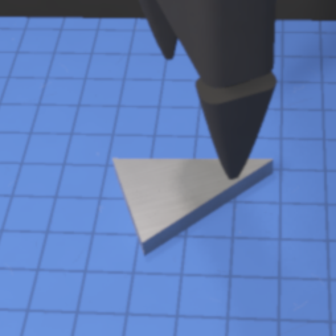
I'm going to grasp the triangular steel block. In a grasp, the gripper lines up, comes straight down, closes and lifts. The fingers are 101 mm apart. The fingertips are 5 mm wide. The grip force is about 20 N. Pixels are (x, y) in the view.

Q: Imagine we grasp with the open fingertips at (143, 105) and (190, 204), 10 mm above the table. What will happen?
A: A finger hits the triangular steel block on the way in.
